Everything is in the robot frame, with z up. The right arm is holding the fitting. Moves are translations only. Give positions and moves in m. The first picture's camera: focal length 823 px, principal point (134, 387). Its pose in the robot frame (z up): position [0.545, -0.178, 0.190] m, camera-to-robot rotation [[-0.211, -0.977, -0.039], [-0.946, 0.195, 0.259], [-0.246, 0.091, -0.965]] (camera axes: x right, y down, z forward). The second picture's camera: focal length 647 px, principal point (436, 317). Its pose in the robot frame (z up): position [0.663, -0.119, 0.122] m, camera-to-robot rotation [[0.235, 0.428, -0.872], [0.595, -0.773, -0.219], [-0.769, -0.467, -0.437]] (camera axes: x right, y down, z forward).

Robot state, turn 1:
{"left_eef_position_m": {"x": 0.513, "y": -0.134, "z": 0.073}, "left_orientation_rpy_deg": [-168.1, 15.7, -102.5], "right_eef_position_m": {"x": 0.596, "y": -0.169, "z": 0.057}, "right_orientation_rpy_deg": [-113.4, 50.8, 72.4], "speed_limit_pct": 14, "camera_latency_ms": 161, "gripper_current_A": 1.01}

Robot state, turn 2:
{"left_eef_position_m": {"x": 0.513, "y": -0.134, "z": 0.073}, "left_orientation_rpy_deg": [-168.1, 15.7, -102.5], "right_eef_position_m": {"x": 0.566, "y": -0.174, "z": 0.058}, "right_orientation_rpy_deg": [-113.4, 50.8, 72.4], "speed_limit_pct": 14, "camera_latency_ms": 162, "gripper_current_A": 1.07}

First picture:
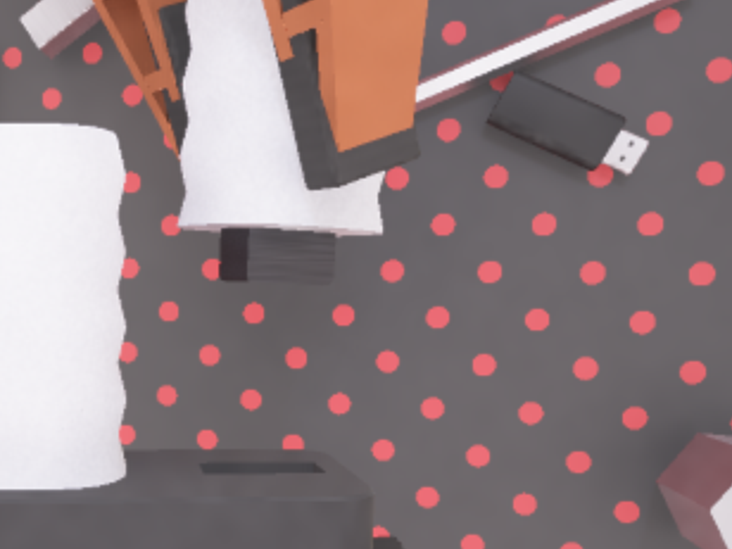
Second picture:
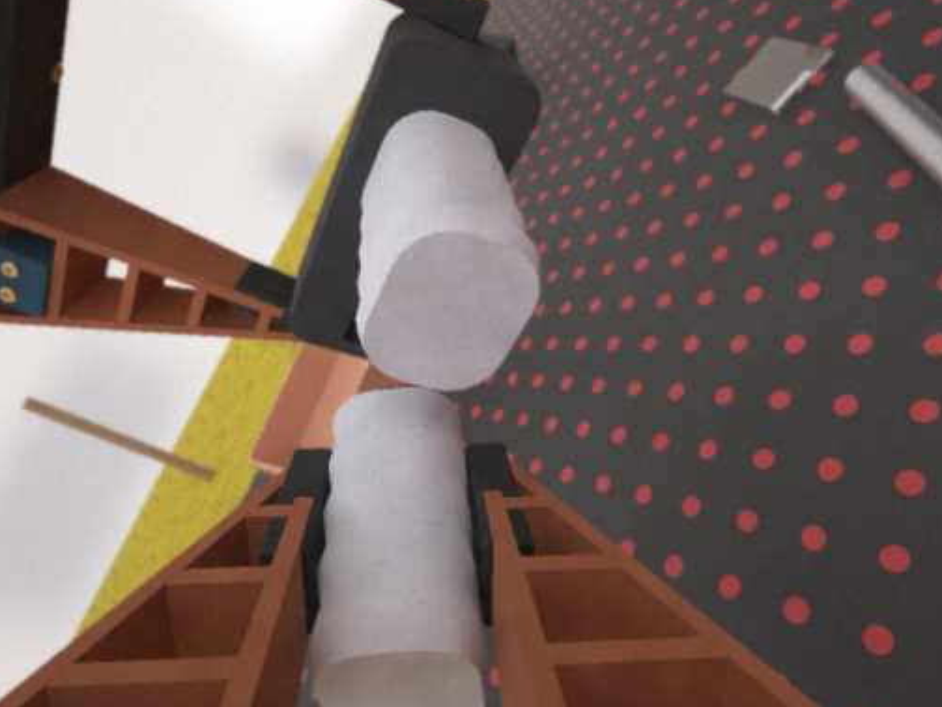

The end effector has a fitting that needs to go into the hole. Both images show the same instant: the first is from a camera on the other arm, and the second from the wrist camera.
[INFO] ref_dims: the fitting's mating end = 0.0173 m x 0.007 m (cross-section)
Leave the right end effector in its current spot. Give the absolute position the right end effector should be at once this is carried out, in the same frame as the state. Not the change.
{"x": 0.566, "y": -0.174, "z": 0.058}
